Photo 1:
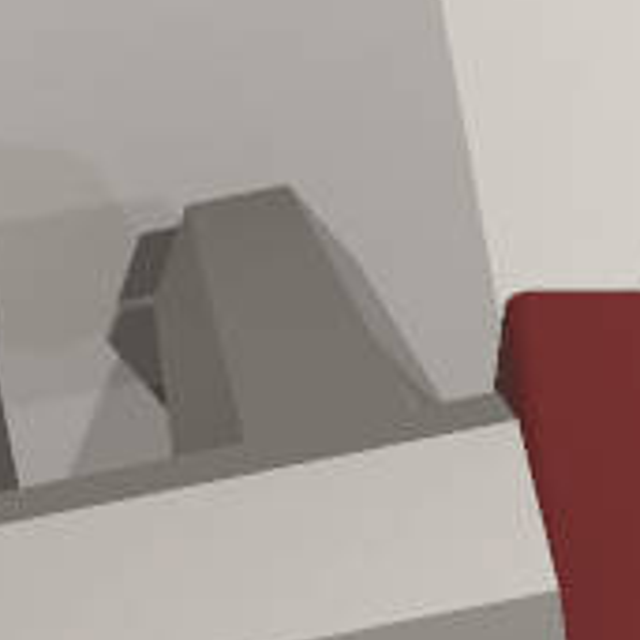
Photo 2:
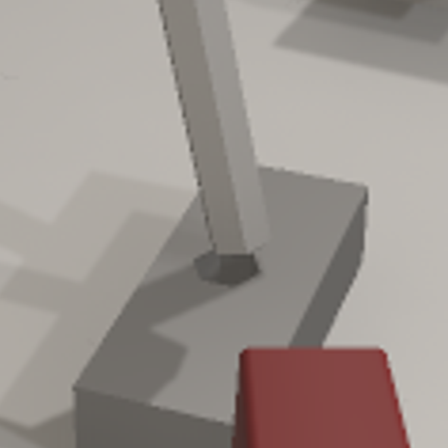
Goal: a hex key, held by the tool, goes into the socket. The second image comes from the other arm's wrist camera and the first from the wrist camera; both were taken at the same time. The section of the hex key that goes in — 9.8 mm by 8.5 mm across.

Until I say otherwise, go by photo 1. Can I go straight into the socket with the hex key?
Not yet. Swing the hex key's rear end 11° right and 3° toward the top of the picture, pivoting on its leading end. Move the hex key 1 mm left and 2 mm toward the bottom of the picture. Then push it straight in.
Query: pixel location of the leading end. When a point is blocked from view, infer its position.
(254,280)
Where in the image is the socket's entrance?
(210,315)
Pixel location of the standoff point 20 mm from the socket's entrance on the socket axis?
(318,358)
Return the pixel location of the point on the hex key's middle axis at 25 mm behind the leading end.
(283,360)
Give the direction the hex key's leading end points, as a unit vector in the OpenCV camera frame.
[0.00, -0.10, 1.00]
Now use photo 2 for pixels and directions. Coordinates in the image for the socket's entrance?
(226,266)
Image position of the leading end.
(241,241)
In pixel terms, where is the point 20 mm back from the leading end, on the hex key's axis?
(216,124)
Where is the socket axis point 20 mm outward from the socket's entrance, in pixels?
(229,152)
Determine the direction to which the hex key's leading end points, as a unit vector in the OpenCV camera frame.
[0.22, 0.83, 0.52]
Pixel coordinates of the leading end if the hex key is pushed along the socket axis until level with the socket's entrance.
(240,262)
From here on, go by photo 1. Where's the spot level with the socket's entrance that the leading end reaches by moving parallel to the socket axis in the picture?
(235,274)
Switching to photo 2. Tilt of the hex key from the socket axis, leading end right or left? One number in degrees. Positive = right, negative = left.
11
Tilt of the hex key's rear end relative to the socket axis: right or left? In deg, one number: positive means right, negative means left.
-11
